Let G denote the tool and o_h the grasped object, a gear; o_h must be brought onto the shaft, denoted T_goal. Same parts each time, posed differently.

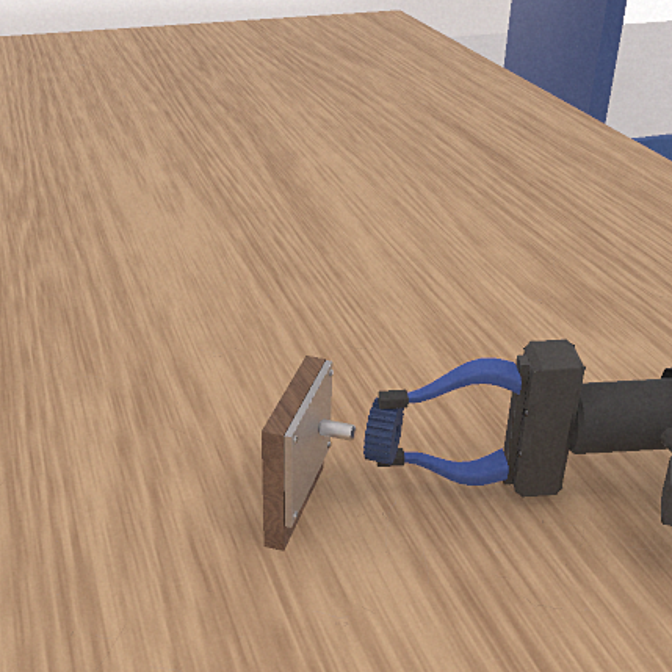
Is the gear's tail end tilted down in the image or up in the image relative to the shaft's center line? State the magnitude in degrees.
0.0°

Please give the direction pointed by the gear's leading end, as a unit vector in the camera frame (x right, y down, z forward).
[-0.96, -0.16, 0.24]

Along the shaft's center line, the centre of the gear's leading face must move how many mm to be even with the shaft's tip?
9.1 mm

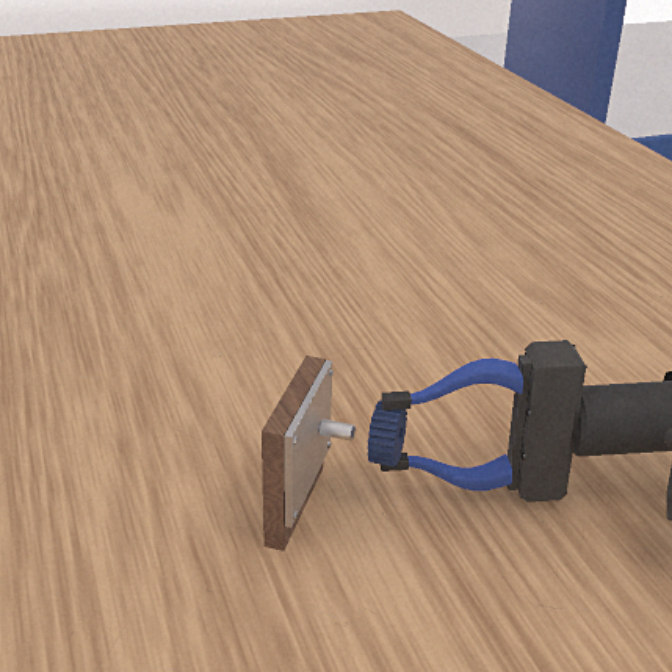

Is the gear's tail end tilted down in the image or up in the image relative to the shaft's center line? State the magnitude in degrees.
1.3° up

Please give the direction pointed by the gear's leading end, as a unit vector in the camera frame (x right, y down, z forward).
[-0.96, -0.14, 0.26]

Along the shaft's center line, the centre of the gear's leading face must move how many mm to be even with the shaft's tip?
11.3 mm

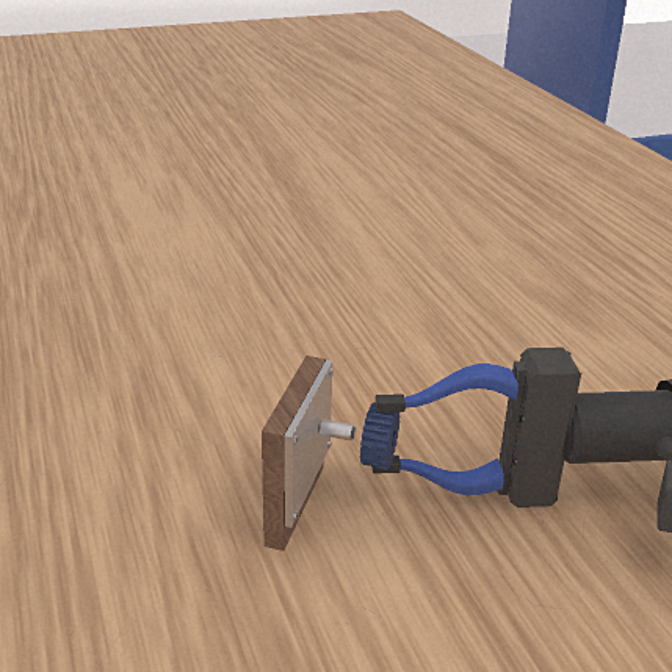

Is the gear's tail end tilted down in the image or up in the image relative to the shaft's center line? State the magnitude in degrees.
0.2° up

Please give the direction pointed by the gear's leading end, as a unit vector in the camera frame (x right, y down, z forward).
[-0.96, -0.16, 0.25]

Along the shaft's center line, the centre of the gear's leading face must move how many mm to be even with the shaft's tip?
7.5 mm
